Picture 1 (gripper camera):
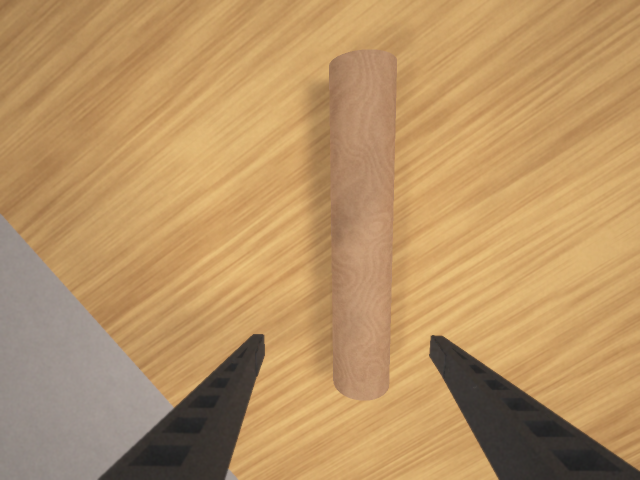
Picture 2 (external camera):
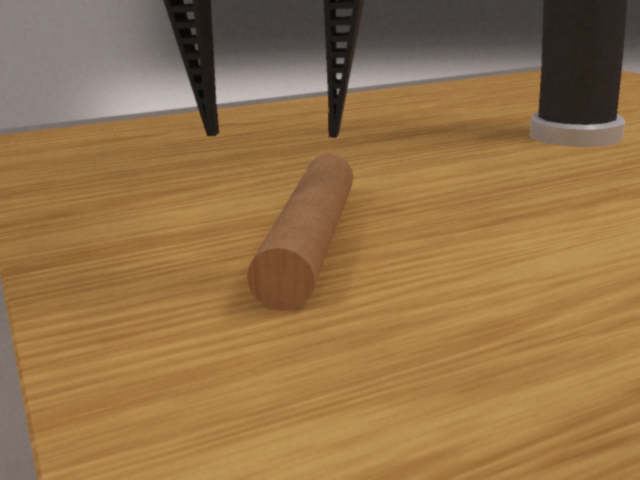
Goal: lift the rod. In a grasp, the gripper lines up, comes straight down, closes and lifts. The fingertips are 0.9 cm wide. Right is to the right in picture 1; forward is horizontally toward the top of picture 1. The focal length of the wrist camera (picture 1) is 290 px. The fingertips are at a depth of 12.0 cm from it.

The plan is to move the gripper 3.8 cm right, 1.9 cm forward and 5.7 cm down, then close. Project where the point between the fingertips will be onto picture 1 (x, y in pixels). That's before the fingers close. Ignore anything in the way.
(404, 264)

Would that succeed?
No.
